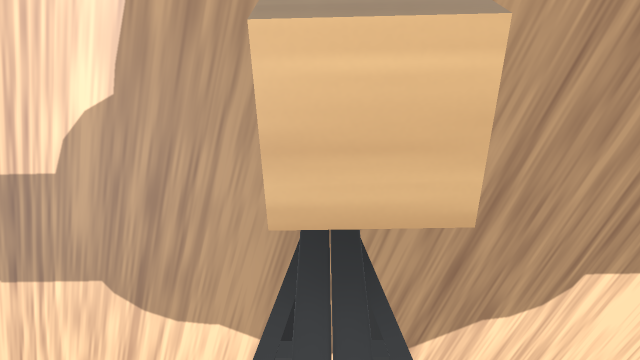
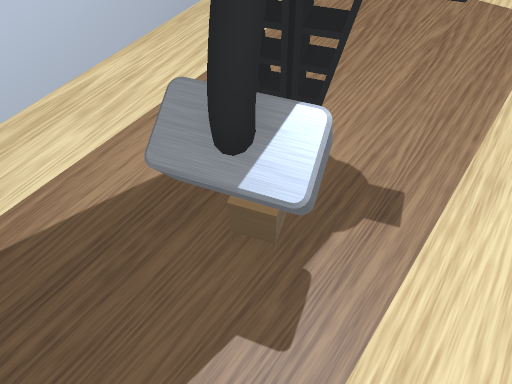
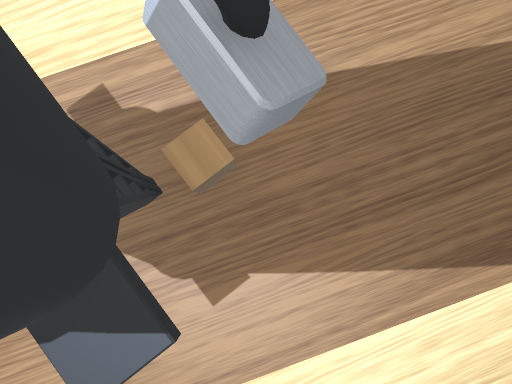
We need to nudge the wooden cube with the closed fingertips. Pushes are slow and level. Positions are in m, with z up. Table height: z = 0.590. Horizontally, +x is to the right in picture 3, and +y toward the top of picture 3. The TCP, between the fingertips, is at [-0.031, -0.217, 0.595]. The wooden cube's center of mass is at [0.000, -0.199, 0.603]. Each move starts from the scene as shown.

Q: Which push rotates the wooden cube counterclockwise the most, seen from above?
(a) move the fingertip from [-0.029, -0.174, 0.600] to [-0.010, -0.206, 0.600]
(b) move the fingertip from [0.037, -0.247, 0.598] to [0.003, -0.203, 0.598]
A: (a)

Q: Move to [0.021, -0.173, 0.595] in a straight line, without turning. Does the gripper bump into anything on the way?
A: Yes.

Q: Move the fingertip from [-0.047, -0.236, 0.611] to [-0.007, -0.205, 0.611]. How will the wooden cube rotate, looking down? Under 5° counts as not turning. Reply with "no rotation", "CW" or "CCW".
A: no rotation
